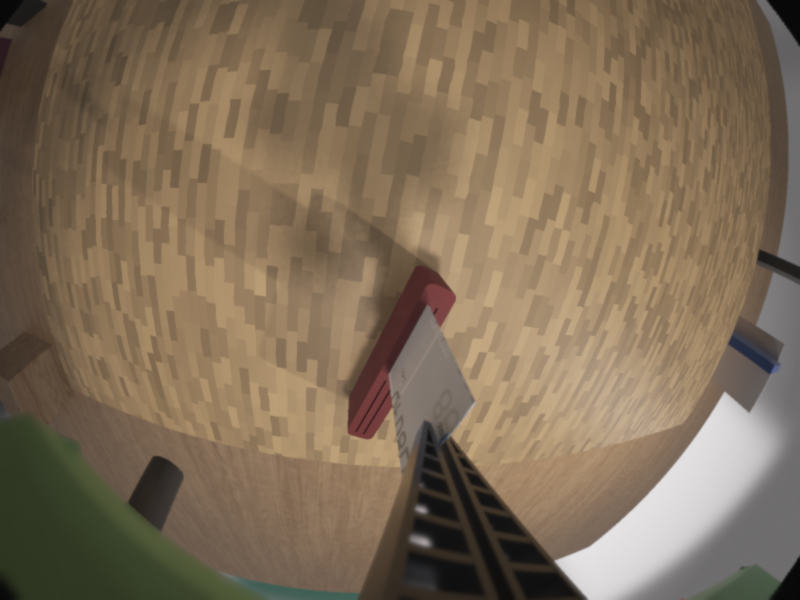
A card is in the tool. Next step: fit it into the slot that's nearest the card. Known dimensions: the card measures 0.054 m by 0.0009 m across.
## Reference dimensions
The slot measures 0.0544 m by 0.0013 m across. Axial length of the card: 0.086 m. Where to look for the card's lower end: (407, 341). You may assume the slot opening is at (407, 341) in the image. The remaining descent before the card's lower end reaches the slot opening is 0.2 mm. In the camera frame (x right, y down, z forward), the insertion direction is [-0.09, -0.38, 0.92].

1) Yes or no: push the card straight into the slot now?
Yes. It's lined up and straight, so guide it straight in.

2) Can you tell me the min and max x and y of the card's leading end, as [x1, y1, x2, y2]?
[389, 306, 427, 373]

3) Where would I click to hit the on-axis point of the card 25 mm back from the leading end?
(413, 364)

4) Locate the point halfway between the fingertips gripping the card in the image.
(431, 430)

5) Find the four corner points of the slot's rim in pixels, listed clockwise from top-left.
(426, 305), (428, 306), (390, 374), (388, 373)

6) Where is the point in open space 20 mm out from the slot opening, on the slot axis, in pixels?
(412, 359)

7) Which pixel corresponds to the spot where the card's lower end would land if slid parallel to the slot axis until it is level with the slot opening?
(407, 341)
